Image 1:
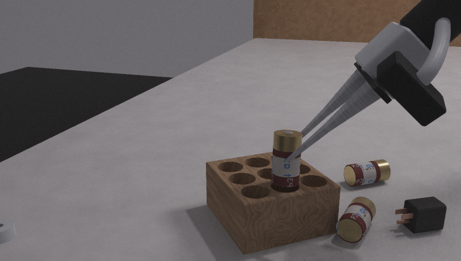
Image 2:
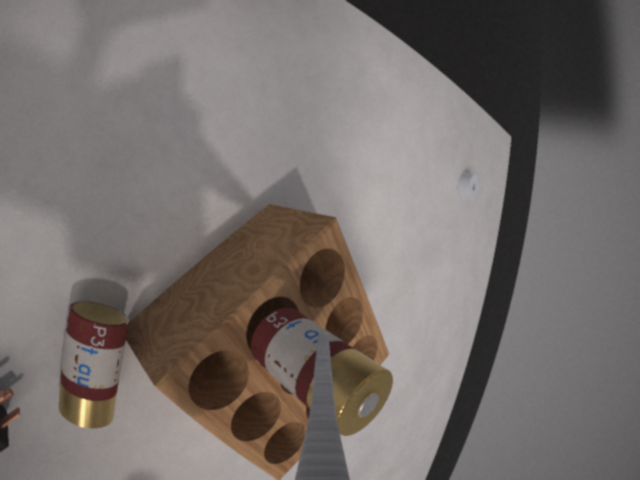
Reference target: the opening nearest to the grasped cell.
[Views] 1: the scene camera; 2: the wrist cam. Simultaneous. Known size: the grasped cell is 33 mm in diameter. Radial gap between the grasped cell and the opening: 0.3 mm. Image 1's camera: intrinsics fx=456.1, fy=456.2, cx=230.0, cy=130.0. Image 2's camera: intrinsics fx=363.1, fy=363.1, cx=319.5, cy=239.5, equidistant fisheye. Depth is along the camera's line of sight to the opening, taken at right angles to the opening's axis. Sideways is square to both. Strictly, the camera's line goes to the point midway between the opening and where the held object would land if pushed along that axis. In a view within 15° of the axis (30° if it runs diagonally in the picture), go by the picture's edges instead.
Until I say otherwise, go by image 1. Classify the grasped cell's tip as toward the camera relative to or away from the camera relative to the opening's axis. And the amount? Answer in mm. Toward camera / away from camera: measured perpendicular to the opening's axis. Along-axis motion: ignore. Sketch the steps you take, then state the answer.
Image 1: tip at x=284, y=182, opening at x=284, y=186
Image 2: tip at x=278, y=336, opening at x=274, y=328
Let g be the gap along the axis, d the offset away from image 1's camera, and s the offset to the right in image 1
s ≈ -0.3 mm
In image 1 it looks 4.2 mm out along the axis: 0.9 g + 0.44 d = 4.2
In image 2 it looks 2.8 mm across the axis (down is positive): 0.74 d + 0.68 s = 2.8
Solving: g = 2.7 mm, d = 4.1 mm
=> away, 4.1 mm
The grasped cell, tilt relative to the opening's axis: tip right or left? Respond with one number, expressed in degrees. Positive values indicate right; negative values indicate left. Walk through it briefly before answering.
Tip at x=284, y=182
50 mm back along its center line: x=287, y=142
If it were straight, that would be at x=286, y=143
The difference has a component of 0.9 px right
At about 0.87 px/mm, that's 0.9 / 0.87 = 1.0 mm
Its rear end leans asin(1.0 / 50) = 1° that way, so its tip points left
=> -1
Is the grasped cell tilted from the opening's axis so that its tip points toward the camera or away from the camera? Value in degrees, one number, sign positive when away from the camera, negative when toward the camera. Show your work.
If it were straight, the grasped cell would be seen about 64° from end-on
It's seen about 70° from end-on
Its rear end leans 70 - 64 = 6° away from the camera, so its tip points toward the camera
=> -6
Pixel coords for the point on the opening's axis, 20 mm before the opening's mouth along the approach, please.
x=285, y=170
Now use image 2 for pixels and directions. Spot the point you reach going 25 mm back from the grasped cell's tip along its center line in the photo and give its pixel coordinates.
x=309, y=361
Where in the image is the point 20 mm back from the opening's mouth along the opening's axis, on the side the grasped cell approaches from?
x=299, y=343
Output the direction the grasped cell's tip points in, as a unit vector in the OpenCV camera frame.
[-0.66, -0.29, 0.70]
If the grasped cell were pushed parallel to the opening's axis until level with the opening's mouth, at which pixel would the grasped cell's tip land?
x=275, y=334
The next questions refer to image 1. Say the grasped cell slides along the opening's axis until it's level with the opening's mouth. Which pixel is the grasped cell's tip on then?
x=284, y=184
